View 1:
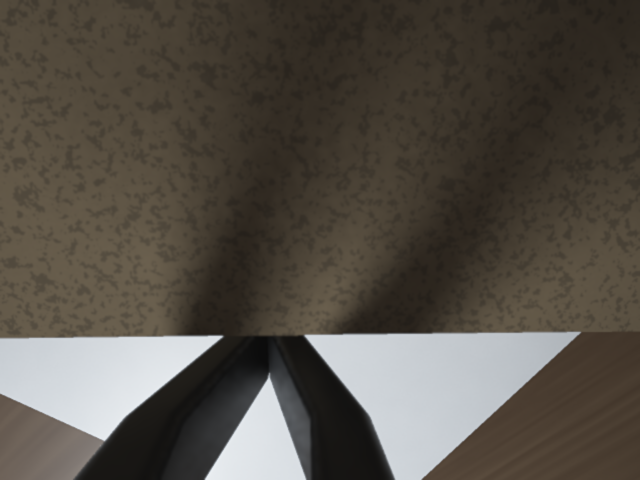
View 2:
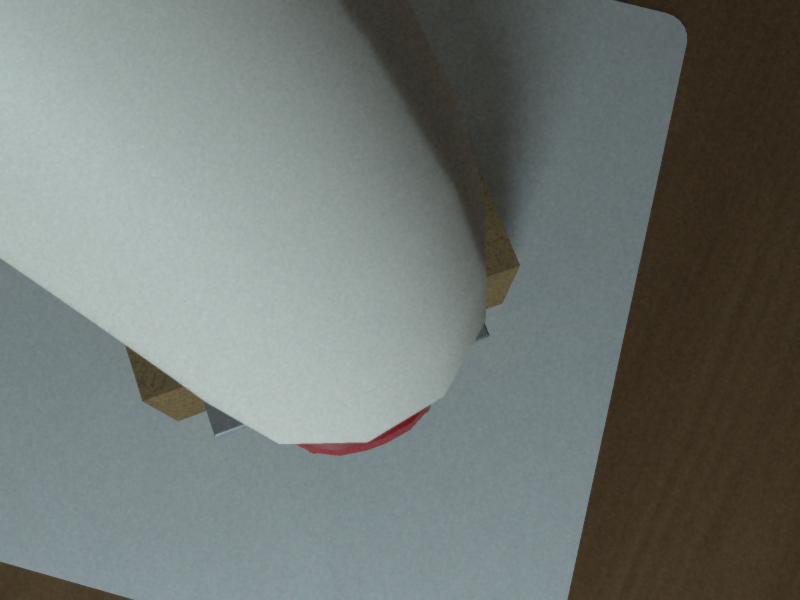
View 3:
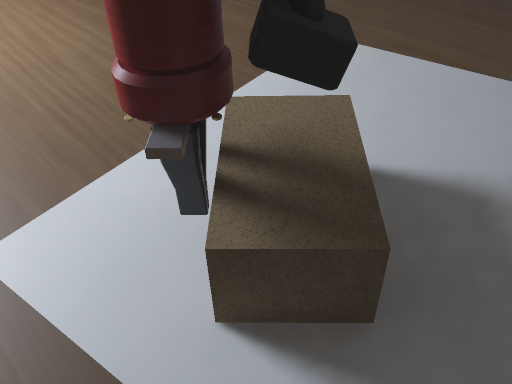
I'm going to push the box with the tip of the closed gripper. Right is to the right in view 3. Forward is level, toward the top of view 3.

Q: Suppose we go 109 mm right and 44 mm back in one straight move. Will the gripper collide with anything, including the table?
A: Yes
